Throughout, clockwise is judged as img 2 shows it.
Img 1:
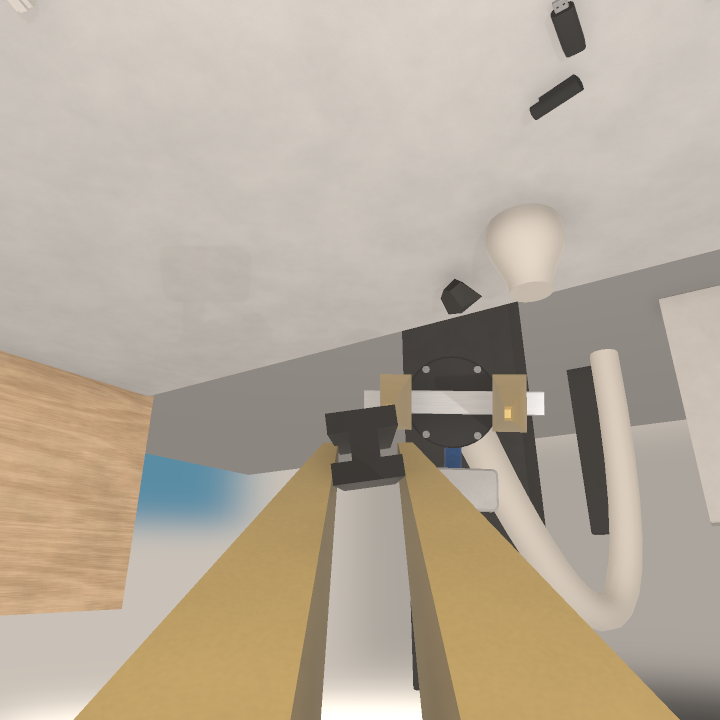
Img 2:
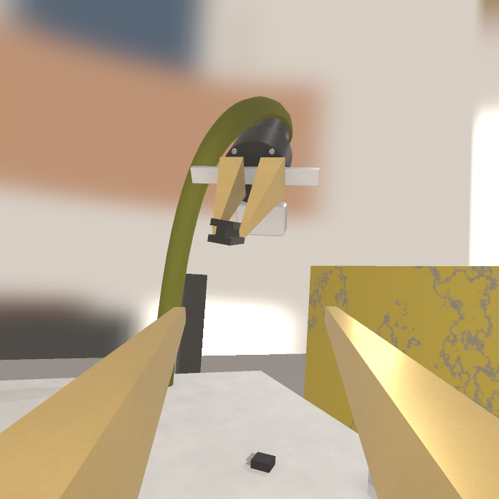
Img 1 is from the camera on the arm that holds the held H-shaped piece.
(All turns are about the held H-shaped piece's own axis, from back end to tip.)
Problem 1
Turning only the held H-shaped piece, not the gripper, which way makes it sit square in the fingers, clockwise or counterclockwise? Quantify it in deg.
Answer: 7.4 deg counterclockwise
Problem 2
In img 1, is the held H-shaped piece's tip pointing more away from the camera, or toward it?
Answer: Away
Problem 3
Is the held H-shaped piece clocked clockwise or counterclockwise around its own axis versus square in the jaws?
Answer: Clockwise
